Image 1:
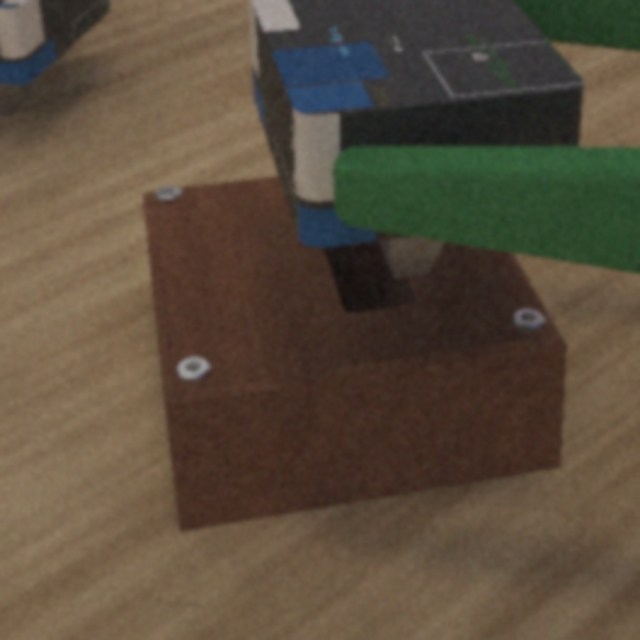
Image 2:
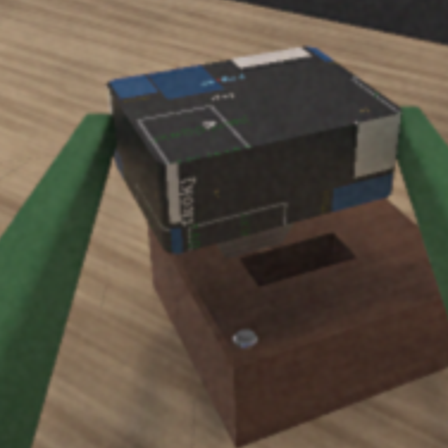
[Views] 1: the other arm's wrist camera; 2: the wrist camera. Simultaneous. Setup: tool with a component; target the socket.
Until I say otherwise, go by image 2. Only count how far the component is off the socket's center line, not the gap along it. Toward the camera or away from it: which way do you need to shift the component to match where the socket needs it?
Away
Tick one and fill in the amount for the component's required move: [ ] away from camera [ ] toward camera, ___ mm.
Away from camera, 10.3 mm
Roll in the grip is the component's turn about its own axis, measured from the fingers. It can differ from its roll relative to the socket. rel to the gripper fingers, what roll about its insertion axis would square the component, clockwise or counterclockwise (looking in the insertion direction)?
clockwise
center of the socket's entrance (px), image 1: [365, 264]
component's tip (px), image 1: [401, 253]
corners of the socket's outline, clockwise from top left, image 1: [316, 229], [383, 220], [418, 303], [345, 313]
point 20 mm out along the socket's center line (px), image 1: [362, 174]
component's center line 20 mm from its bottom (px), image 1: [401, 155]
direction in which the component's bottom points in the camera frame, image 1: [0.01, 0.90, 0.44]
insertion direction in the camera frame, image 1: [0.02, 0.89, 0.45]
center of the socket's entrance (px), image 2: [298, 258]
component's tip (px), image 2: [249, 245]
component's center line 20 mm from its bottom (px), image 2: [249, 180]
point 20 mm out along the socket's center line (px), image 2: [299, 198]
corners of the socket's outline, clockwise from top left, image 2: [238, 258], [333, 231], [357, 257], [258, 287]
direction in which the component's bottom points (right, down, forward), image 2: [-0.01, 0.87, 0.50]
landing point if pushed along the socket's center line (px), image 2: [250, 280]
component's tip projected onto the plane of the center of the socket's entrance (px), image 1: [402, 308]
